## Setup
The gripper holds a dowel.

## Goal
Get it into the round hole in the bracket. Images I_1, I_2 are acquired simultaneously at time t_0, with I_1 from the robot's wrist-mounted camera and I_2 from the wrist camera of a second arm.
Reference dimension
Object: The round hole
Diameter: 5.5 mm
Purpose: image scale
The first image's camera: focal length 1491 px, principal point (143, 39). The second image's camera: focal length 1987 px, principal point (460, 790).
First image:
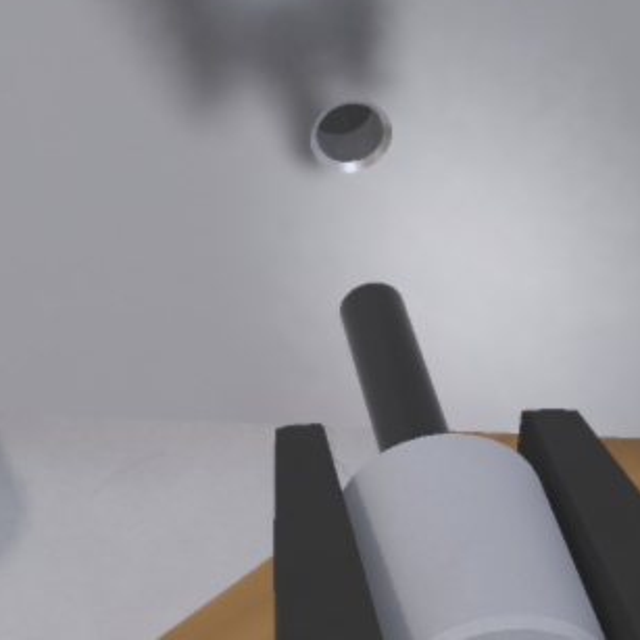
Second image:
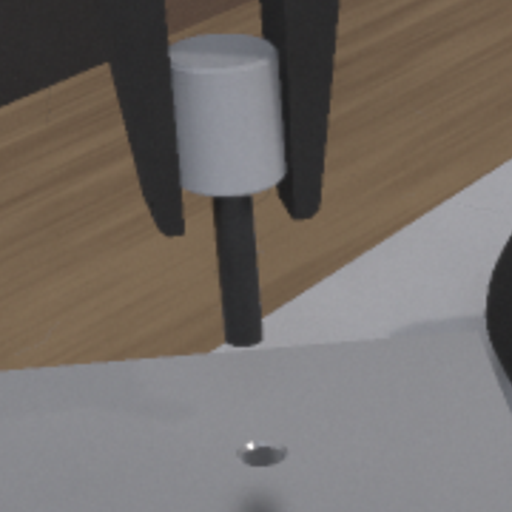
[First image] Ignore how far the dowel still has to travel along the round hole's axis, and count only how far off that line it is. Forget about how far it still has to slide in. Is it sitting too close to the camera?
No
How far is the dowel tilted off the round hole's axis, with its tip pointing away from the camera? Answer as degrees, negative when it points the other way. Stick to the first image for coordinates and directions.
0
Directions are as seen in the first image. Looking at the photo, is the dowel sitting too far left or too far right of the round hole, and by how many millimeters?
Too far left, 2.8 mm
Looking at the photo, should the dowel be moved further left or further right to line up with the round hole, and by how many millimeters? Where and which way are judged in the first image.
Further right, 2.8 mm
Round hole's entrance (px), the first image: (351, 136)
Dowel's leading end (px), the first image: (371, 308)
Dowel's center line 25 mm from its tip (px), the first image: (452, 559)
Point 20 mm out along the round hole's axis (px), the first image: (404, 283)
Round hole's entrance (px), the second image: (262, 453)
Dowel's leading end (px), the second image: (244, 338)
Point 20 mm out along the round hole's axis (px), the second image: (249, 306)
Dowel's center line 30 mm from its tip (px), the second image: (223, 100)
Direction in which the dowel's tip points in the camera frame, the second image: [0.01, 0.79, 0.62]
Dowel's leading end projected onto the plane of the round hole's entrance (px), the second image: (251, 424)
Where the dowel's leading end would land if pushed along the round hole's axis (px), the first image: (343, 221)
